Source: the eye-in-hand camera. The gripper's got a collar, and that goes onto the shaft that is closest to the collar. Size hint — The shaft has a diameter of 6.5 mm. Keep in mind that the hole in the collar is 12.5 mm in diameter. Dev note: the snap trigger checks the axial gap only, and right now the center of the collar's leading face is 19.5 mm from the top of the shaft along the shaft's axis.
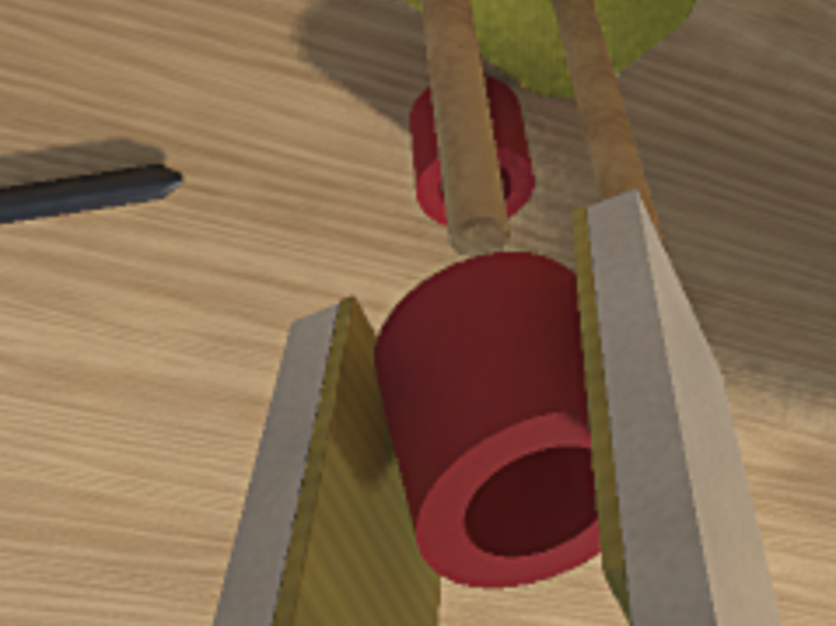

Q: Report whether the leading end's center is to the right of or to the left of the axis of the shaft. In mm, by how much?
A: 1.0 mm left

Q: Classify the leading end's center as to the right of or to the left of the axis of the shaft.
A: left

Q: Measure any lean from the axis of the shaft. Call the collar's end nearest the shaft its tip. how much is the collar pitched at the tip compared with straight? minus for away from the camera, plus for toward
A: -5°

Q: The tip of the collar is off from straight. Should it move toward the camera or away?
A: toward

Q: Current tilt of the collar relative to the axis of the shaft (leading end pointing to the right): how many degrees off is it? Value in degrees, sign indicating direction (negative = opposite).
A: -9

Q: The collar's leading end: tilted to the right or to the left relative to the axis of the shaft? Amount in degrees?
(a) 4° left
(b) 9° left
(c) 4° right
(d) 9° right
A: b

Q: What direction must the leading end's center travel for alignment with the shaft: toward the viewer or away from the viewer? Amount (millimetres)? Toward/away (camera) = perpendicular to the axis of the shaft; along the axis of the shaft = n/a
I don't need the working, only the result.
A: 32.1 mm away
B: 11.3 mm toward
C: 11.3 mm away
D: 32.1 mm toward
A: C

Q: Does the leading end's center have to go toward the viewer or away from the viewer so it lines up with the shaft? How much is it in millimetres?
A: 11.3 mm away
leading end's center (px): (482, 334)
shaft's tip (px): (480, 242)
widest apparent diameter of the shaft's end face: 50 px
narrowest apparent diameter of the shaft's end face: 33 px
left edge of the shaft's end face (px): (456, 246)
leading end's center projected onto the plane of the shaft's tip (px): (460, 170)
